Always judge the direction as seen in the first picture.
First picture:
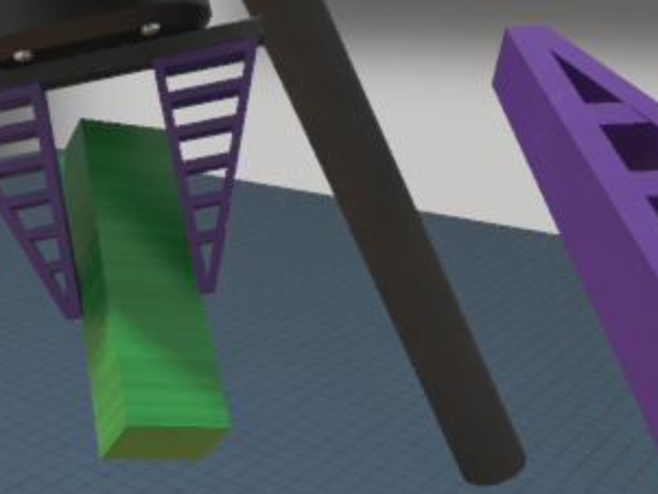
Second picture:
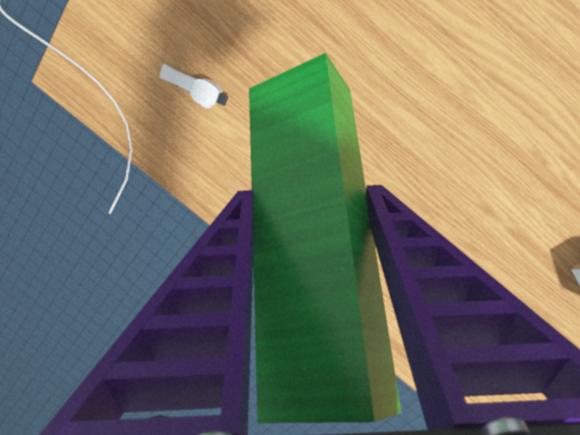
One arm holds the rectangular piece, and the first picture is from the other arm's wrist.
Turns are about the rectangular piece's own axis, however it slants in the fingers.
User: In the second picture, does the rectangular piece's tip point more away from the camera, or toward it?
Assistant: Away
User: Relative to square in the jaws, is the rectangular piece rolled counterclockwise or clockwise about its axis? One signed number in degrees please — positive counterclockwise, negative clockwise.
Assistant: -30
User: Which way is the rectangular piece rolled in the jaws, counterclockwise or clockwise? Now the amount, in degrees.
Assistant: Clockwise, 30°
